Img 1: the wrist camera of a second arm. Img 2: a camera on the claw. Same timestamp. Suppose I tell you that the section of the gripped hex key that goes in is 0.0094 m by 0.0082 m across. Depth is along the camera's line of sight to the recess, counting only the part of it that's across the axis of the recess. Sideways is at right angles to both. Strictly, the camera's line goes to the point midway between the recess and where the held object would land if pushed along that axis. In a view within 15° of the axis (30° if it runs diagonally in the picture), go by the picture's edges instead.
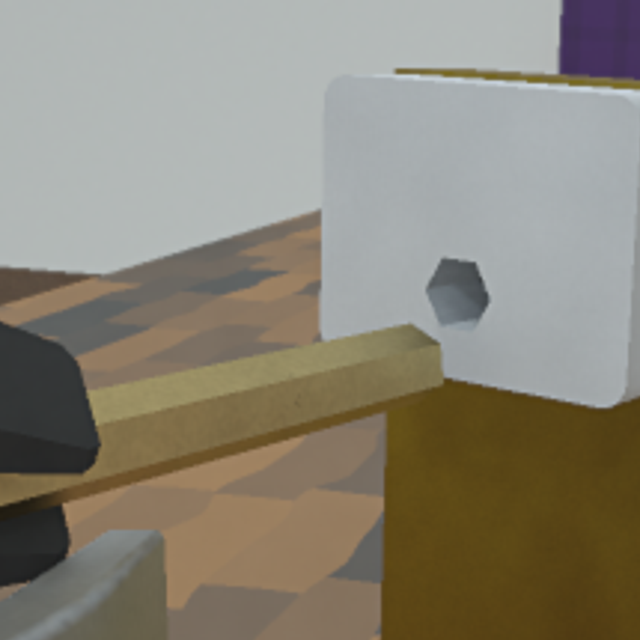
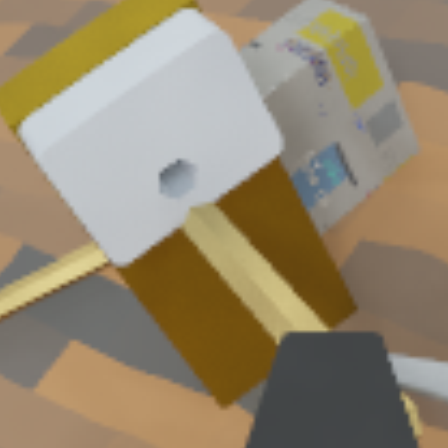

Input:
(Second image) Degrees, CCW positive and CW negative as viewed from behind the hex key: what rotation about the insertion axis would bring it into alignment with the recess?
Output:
22.5°
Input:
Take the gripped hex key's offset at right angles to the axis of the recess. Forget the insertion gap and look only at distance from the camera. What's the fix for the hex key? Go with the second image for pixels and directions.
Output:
Move it toward the camera.
